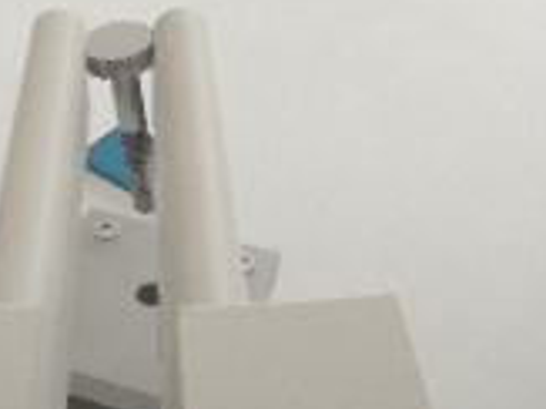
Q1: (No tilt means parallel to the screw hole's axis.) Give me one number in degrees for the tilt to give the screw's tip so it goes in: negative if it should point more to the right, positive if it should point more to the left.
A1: +8°
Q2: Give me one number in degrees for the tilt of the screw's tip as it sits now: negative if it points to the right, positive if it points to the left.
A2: -8°
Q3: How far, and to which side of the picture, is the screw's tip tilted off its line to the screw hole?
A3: 8° to the right
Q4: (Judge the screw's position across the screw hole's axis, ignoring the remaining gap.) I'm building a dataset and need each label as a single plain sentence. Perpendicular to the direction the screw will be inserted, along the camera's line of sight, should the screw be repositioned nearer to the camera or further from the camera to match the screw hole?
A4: It should be repositioned further from the camera.
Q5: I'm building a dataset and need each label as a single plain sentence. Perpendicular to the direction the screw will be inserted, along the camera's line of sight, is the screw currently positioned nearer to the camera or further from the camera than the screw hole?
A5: It is positioned nearer to the camera.
